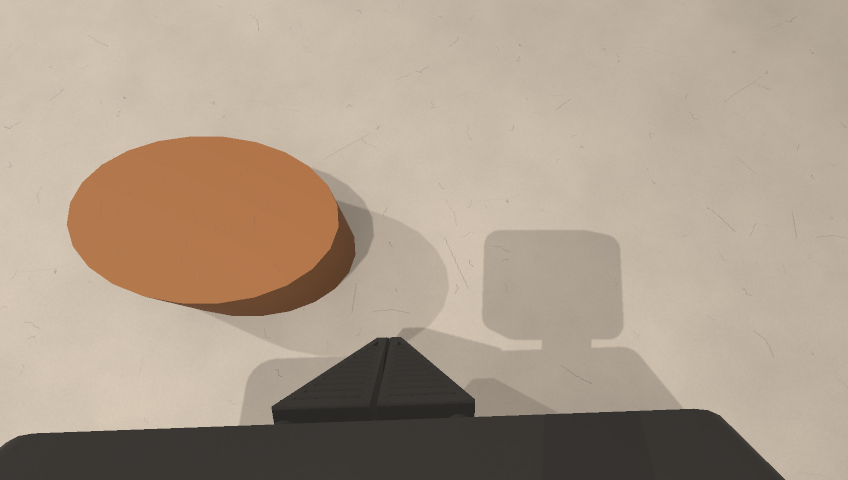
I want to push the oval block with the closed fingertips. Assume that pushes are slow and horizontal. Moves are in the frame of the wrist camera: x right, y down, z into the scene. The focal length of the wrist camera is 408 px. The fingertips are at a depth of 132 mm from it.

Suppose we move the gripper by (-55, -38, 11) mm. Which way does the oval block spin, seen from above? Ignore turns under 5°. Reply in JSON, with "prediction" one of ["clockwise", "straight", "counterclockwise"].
{"prediction": "straight"}

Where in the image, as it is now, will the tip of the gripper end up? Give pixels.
(235, 236)

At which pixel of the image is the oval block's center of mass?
(228, 231)
